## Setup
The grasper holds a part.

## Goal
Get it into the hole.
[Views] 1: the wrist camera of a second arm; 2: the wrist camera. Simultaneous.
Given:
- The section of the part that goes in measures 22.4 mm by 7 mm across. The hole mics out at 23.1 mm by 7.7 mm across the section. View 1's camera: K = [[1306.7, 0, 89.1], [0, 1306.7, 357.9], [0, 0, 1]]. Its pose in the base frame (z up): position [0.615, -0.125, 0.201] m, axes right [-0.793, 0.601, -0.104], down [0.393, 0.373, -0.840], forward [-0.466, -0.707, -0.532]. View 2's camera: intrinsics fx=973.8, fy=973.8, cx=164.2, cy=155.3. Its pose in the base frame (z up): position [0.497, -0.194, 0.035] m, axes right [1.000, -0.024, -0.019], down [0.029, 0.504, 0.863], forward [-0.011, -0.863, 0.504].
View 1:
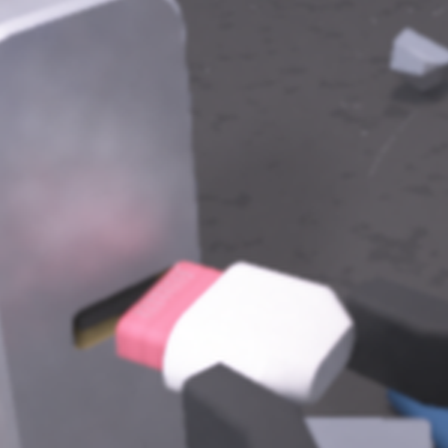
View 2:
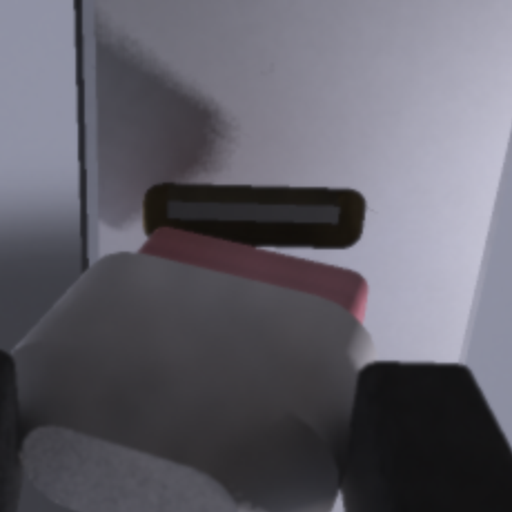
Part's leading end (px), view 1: (151, 307)
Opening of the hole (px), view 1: (127, 307)
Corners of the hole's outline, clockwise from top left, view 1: (69, 314), (178, 262), (181, 301), (74, 354)
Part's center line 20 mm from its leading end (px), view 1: (263, 342)
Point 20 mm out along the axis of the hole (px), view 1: (206, 351)
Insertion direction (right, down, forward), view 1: [-0.60, -0.37, 0.71]
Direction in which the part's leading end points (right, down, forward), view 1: [-0.85, -0.29, 0.44]
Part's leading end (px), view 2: (255, 277)
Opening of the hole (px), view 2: (253, 216)
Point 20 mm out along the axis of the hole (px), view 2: (266, 346)
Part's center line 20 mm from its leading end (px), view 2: (183, 395)
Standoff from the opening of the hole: 6.7 mm
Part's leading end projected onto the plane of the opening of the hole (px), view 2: (251, 238)
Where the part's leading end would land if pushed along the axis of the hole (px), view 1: (126, 293)
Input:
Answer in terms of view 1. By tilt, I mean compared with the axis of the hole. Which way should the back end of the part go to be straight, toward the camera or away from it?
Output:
Toward the camera, by 19°.
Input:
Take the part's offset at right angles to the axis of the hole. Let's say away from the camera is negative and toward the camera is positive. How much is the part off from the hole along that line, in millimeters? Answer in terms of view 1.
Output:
+1.9 mm
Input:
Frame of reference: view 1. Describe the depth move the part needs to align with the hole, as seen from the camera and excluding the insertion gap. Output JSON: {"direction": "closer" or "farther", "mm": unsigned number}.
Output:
{"direction": "farther", "mm": 1.9}
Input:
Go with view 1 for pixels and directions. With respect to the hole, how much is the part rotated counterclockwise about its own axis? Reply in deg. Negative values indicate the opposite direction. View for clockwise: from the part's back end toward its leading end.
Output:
0
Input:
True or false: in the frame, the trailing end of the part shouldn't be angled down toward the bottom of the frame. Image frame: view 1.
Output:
False
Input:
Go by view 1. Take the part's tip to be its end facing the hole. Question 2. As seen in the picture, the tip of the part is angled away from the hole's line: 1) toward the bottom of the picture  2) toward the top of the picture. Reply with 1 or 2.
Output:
1
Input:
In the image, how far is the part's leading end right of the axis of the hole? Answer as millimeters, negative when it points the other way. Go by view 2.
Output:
-0.4
